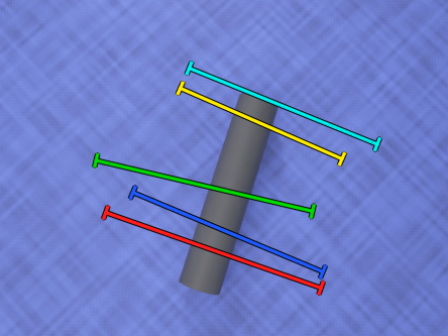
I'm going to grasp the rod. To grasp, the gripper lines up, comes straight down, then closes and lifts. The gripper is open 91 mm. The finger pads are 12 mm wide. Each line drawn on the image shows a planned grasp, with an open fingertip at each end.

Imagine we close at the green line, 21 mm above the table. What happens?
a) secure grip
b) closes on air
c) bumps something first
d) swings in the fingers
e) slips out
b
